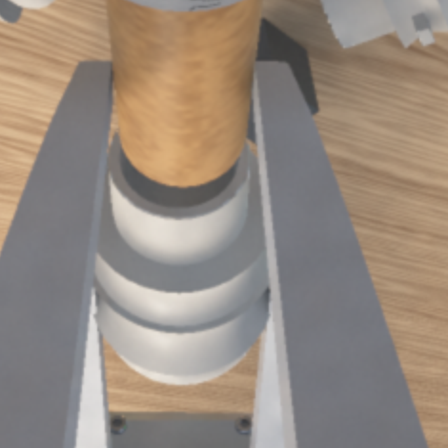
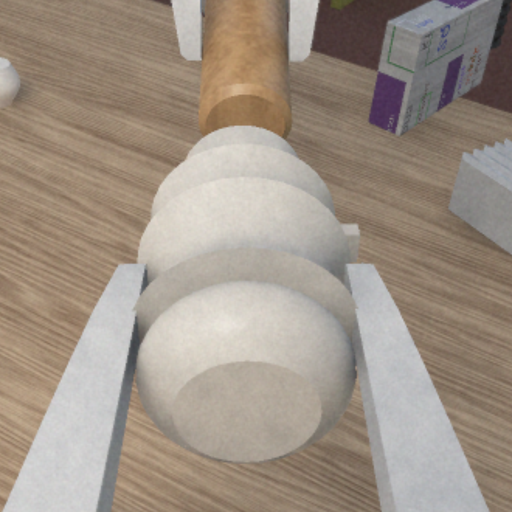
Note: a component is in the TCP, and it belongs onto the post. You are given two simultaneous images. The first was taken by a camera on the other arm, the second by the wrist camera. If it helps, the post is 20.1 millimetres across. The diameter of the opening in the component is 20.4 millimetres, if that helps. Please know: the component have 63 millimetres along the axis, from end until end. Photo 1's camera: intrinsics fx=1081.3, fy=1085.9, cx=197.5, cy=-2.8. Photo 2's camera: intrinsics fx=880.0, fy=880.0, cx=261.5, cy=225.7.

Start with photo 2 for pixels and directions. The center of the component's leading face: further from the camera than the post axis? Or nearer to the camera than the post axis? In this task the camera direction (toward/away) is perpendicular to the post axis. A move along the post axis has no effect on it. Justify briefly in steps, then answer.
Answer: Photo 2: leading end at (242, 176), post at (245, 126)
Photo 1: leading end at (179, 155), post at (183, 131)
Let g be the gap along the axis, d the offset away from photo 2's camera, and s the offset to the right in photo 2
s ≈ -0.6 mm
In photo 2 it looks 10.2 mm out along the axis: 0.63 g + 0.78 d = 10.2
In photo 1 it looks 4.1 mm out along the axis: 0.43 g - 0.9 d = 4.1
Solving: g = 13.7 mm, d = 2.0 mm
=> further

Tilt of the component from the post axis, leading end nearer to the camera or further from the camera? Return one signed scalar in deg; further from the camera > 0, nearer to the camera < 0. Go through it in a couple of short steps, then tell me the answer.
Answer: Leading end at (242, 176)
50 mm back along its center line: (245, 351)
If it were straight, that would be at (241, 382)
The difference has a component of 27.7 px nearer to the camera
At about 3.65 px/mm, that's 27.7 / 3.65 = 7.6 mm
Its back end leans asin(7.6 / 50) = 9° that way, so its leading end points further from the camera
=> 9
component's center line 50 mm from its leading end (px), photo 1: (182, 291)
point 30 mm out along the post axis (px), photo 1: (182, 203)
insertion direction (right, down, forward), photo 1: [0.02, -0.54, -0.84]
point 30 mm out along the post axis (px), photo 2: (245, 227)
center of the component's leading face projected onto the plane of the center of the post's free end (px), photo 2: (242, 134)
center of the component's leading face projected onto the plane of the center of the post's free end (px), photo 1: (179, 119)
